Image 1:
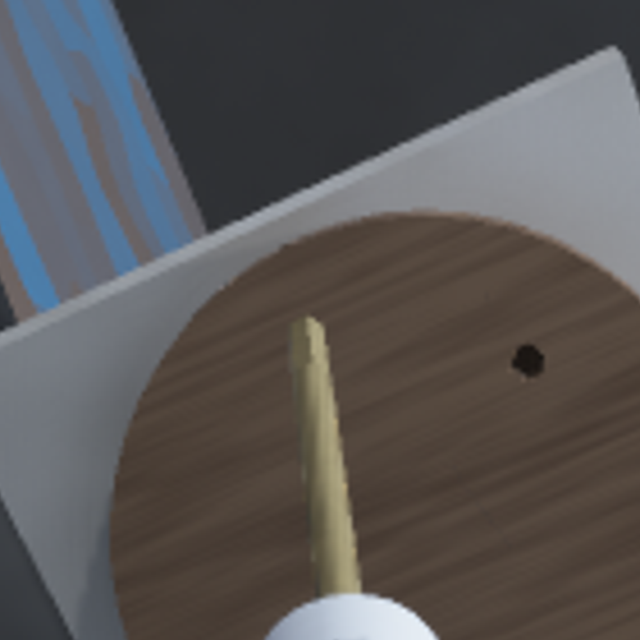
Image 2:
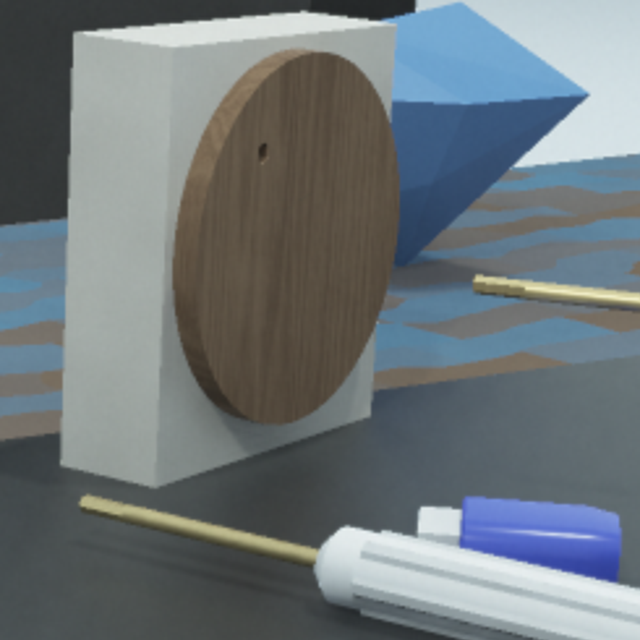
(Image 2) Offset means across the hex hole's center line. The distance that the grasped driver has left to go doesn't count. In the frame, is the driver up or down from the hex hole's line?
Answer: It's down from the line in the frame.
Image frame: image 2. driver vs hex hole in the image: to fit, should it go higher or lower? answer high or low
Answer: high
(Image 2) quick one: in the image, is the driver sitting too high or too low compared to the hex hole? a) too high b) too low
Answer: b
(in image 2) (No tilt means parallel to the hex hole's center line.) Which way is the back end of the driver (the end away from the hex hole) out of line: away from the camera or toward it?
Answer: Away from the camera
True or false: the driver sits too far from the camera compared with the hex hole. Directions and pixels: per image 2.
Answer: False
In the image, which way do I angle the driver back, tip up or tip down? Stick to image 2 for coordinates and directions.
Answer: Tip up
